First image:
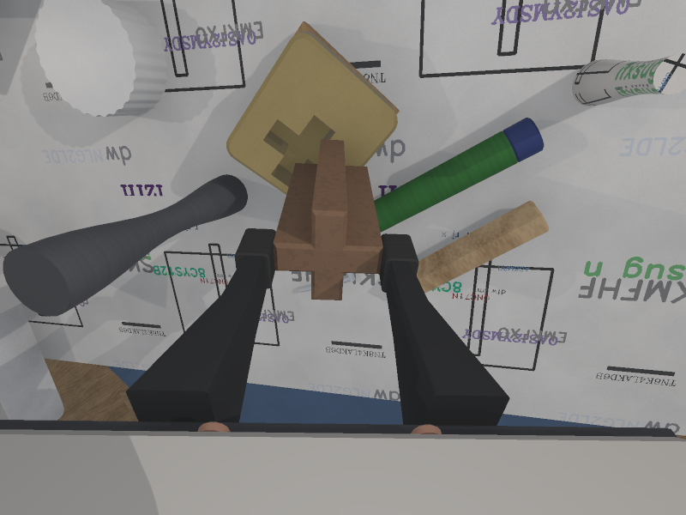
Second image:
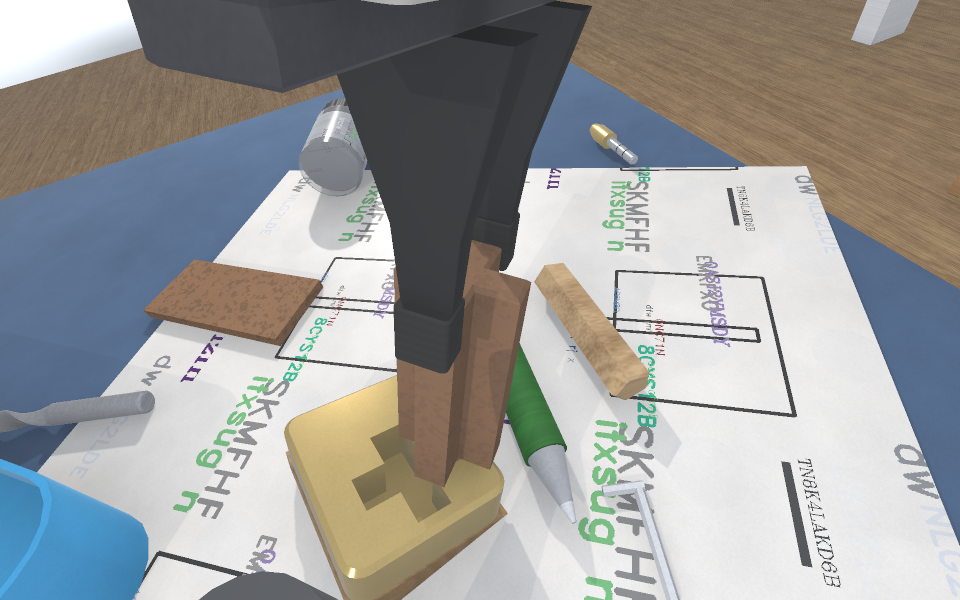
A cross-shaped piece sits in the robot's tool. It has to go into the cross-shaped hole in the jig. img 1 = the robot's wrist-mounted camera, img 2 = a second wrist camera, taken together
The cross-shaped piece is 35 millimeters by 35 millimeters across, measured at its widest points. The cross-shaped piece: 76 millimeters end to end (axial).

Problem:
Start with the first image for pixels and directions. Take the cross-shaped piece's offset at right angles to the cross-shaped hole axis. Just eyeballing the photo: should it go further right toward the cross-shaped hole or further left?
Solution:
It should go further left.
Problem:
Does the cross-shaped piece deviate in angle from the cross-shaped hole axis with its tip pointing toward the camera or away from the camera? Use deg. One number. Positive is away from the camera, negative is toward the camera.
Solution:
0
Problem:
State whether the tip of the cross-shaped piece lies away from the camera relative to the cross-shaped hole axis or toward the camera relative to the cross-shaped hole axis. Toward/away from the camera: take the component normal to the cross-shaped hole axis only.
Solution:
away
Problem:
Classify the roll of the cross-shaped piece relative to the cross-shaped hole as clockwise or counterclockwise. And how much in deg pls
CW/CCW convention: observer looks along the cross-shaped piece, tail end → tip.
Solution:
counterclockwise, 36°
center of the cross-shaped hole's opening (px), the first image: [302, 153]
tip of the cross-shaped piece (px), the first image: [331, 174]
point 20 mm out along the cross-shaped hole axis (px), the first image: [298, 168]
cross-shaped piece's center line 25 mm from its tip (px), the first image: [330, 195]
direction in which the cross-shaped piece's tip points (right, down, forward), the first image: [-0.02, -0.55, 0.83]
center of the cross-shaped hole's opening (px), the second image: [408, 468]
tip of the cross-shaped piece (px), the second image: [449, 442]
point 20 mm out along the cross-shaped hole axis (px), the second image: [408, 434]
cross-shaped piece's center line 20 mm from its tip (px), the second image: [452, 407]
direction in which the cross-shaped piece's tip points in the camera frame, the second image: [-0.09, 0.78, 0.62]
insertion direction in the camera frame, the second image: [-0.09, 0.78, 0.62]
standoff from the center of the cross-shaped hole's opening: 1.5 mm
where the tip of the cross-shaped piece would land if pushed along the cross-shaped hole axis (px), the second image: [448, 444]
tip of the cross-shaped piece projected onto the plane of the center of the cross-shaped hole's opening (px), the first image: [331, 173]
